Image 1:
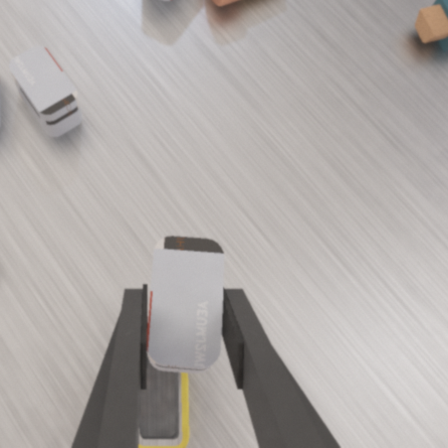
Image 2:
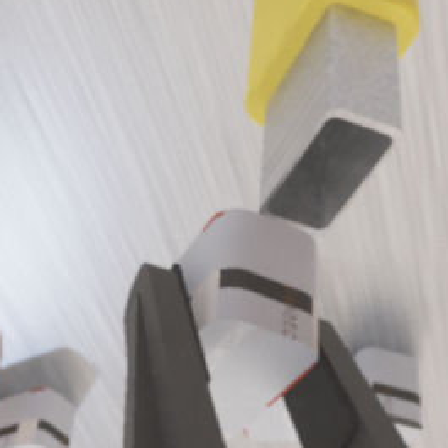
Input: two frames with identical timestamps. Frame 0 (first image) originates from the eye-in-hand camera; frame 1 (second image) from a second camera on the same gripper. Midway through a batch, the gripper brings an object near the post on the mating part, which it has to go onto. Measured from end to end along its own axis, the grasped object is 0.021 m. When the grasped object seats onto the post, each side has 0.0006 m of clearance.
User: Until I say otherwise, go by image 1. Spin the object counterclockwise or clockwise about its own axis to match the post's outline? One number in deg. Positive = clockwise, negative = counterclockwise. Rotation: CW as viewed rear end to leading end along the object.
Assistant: -5

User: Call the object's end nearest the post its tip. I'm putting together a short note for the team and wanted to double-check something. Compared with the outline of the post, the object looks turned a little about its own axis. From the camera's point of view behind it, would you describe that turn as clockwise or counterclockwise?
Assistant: Clockwise

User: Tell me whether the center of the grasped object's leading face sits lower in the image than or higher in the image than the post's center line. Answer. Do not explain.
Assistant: Higher

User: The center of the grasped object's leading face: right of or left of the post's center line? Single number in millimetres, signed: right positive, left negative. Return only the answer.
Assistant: 6

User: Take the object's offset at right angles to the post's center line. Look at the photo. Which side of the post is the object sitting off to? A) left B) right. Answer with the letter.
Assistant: B

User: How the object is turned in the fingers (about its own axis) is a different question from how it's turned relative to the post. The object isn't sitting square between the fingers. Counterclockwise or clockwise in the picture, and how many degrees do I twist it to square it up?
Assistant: Counterclockwise, 5°

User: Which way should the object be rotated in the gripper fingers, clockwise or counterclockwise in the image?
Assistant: Counterclockwise
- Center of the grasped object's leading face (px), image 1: (183, 312)
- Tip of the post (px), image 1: (159, 394)
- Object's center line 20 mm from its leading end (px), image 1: (186, 299)
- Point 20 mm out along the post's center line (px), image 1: (161, 392)
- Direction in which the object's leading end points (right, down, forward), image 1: [0.01, 0.37, 0.93]
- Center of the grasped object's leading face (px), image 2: (228, 275)
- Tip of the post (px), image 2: (326, 176)
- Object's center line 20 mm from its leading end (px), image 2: (221, 380)
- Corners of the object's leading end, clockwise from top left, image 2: (225, 198), (328, 239), (231, 340), (139, 307)
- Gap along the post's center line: 6 mm
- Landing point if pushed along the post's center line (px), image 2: (231, 245)
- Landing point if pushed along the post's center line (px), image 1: (181, 316)
